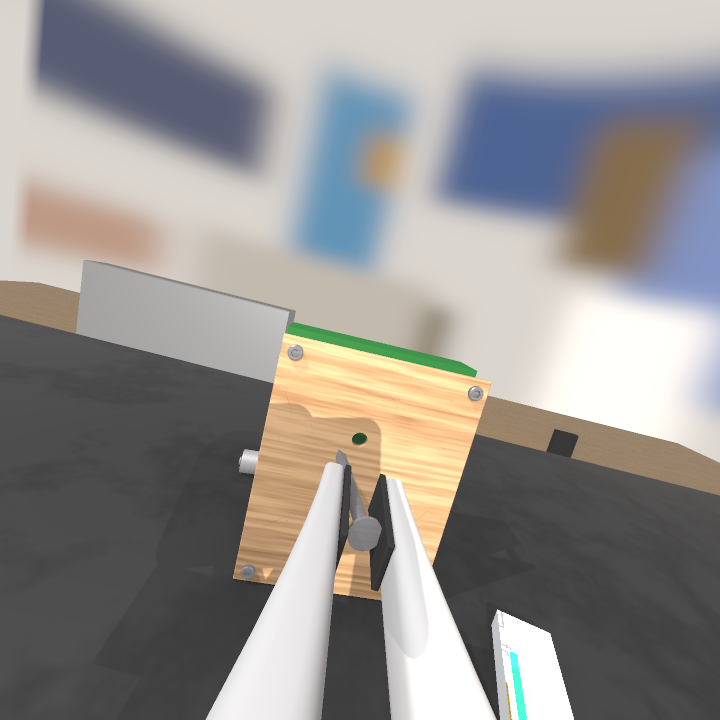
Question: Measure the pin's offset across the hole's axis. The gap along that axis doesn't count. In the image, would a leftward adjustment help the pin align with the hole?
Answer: No

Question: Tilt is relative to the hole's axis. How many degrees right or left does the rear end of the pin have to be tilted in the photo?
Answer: 7° left.

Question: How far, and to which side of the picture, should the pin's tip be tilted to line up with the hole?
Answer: 7° to the right

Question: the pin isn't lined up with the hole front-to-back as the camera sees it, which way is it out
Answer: back, away from the camera

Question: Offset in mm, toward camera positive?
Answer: -1.9 mm
